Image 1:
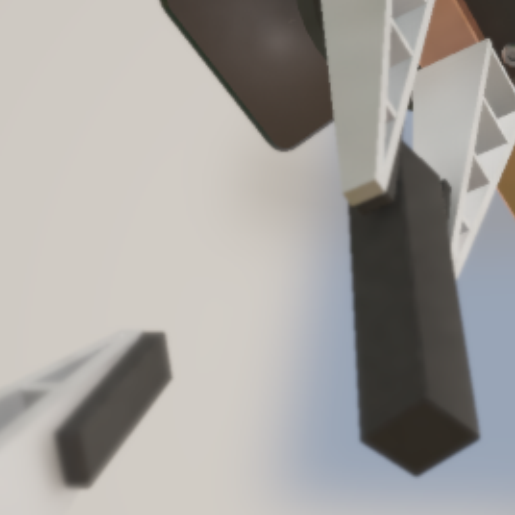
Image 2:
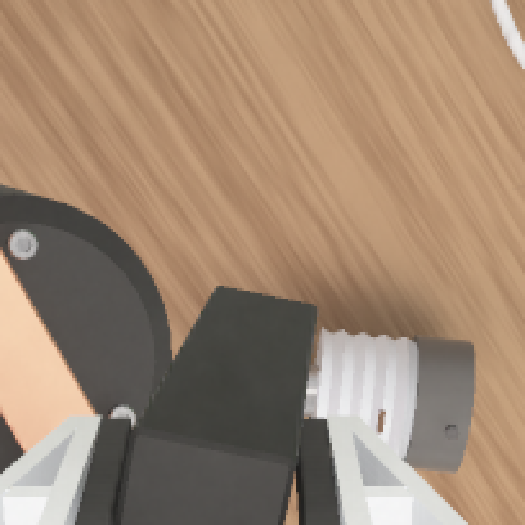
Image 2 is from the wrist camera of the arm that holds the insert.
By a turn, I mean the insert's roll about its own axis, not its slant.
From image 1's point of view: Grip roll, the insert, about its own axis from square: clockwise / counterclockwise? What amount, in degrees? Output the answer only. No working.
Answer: counterclockwise, 11°
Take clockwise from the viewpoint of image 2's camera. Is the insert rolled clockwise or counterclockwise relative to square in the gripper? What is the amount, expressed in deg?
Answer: clockwise, 11°
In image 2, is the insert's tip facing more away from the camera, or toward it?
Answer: away
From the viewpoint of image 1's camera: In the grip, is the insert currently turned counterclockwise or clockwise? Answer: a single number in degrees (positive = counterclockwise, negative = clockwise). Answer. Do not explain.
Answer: 11
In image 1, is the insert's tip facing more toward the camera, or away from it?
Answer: toward
